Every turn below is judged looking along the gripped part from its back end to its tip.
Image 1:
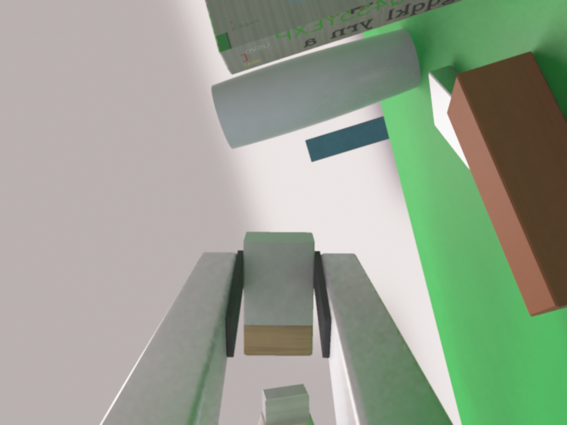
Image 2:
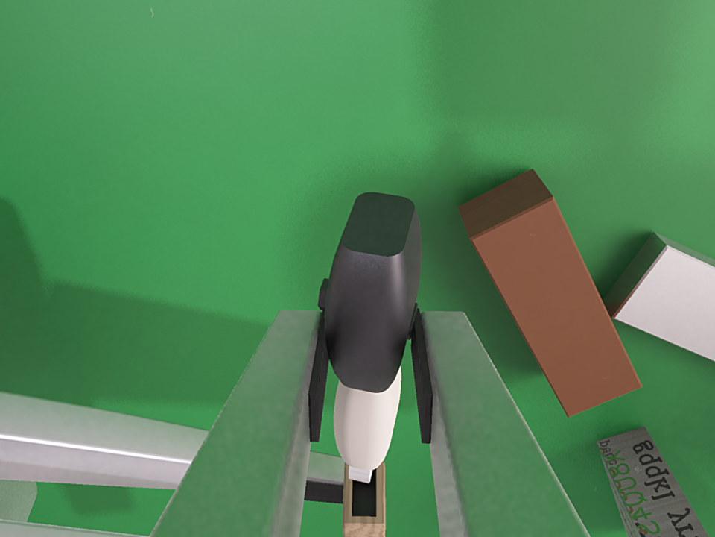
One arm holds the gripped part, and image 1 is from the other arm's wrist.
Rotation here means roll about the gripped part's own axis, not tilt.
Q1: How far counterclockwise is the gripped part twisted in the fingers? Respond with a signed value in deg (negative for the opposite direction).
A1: -12
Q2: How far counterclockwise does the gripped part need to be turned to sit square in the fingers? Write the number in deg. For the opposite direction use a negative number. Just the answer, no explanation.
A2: 12
